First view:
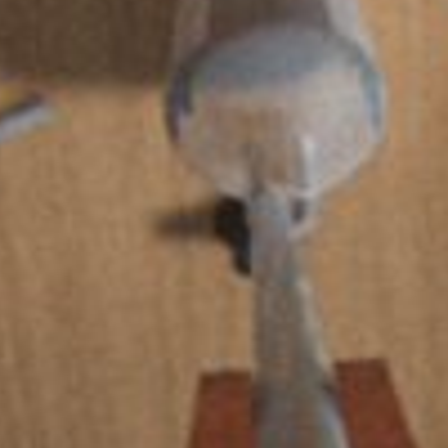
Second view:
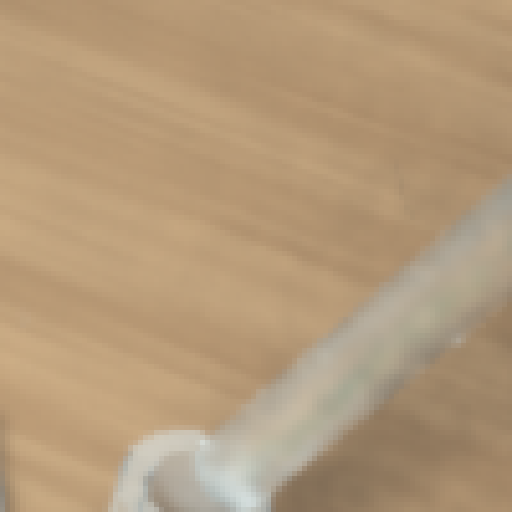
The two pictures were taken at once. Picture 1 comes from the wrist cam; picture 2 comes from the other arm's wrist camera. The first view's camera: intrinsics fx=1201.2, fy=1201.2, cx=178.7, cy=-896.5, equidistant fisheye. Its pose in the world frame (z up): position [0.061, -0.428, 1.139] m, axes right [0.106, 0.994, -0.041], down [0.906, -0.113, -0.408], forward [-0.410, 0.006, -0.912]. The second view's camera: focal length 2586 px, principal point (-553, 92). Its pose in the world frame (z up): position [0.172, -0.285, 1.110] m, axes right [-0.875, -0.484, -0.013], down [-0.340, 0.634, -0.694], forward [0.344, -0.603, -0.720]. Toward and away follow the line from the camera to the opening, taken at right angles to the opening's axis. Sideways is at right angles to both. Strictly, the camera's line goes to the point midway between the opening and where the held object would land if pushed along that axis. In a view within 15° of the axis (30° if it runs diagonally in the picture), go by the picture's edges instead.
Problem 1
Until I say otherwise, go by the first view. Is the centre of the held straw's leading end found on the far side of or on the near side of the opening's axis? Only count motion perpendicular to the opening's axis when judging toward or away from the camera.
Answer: near side
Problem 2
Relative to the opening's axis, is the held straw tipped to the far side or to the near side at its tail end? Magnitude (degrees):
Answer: 18° to the near side
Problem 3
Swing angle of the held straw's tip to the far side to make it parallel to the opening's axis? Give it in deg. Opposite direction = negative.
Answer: -18
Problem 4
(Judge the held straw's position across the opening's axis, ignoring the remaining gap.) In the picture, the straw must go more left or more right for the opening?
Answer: More right
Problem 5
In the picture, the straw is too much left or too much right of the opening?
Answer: Too much left
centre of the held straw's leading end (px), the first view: (269, 208)
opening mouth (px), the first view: (283, 213)
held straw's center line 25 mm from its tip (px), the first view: (272, 231)
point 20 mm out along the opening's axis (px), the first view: (288, 263)
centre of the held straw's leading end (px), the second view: (230, 472)
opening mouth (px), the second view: (195, 490)
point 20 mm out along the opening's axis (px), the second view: (243, 348)
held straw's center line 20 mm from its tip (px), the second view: (353, 370)
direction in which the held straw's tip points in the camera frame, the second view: [-0.25, 0.54, 0.81]
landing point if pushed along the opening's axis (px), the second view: (227, 481)
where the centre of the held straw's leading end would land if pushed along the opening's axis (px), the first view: (269, 205)
